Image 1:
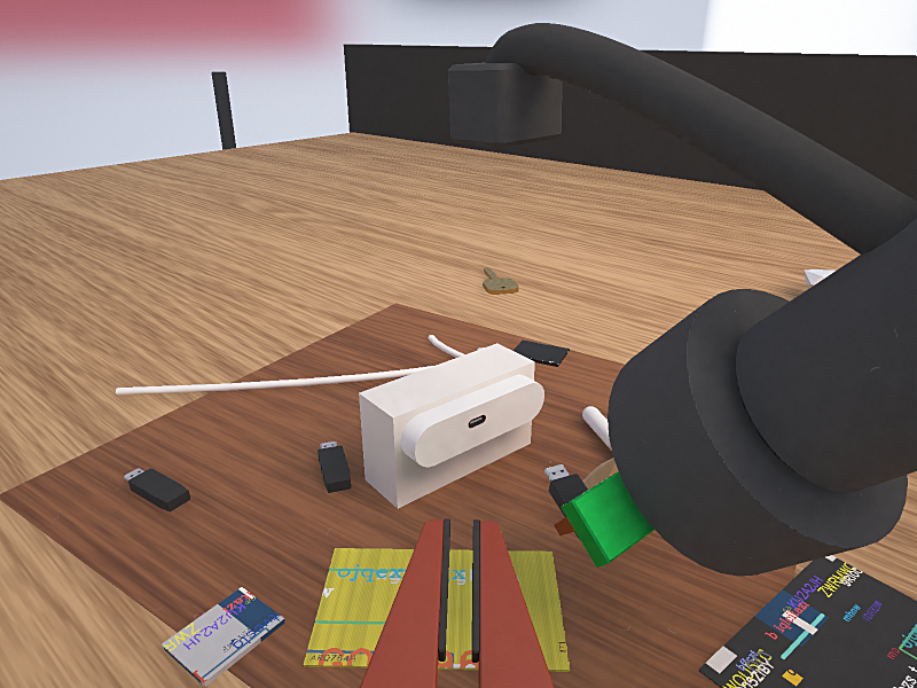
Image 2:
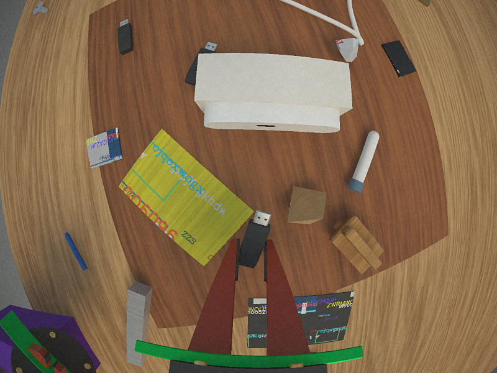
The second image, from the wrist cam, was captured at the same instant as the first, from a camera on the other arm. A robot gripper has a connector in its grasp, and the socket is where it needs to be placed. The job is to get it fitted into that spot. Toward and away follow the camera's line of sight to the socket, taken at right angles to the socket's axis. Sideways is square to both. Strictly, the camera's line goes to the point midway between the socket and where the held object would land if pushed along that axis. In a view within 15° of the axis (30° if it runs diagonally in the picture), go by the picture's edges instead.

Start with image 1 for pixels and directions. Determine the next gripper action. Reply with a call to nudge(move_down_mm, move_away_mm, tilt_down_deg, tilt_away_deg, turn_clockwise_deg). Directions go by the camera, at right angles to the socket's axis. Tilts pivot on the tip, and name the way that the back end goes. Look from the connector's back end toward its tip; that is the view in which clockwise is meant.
nudge(0.6, 0.4, -21, 1, 2)

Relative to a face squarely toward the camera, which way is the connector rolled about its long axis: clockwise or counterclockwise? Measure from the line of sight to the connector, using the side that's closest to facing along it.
clockwise

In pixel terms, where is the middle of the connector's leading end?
x=553, y=467

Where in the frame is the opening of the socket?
x=477, y=421

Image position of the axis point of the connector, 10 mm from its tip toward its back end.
x=566, y=487

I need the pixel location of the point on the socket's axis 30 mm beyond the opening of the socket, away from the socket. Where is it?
x=526, y=452

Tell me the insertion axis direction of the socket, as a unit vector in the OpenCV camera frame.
[-0.63, -0.33, 0.70]

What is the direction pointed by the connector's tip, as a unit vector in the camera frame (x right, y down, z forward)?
[-0.39, -0.60, 0.70]

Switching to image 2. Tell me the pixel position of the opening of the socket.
x=265, y=125

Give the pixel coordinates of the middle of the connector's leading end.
x=264, y=212

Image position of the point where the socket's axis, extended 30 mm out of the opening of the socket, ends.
x=264, y=183

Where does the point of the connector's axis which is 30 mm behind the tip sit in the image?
x=248, y=257

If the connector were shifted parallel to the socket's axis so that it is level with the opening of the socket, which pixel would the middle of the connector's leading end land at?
x=266, y=125

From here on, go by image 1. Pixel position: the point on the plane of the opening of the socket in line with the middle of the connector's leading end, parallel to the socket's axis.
x=477, y=420
